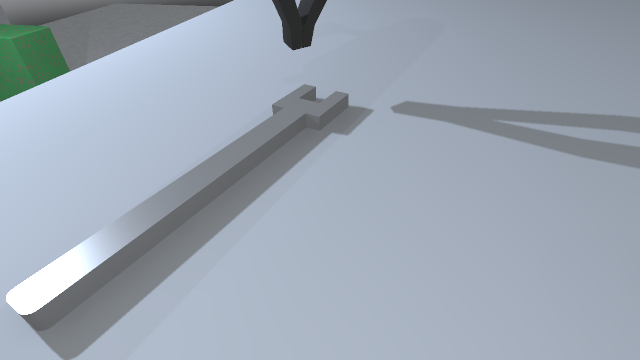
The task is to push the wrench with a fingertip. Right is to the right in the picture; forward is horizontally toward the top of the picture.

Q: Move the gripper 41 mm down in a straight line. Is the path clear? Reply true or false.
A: false
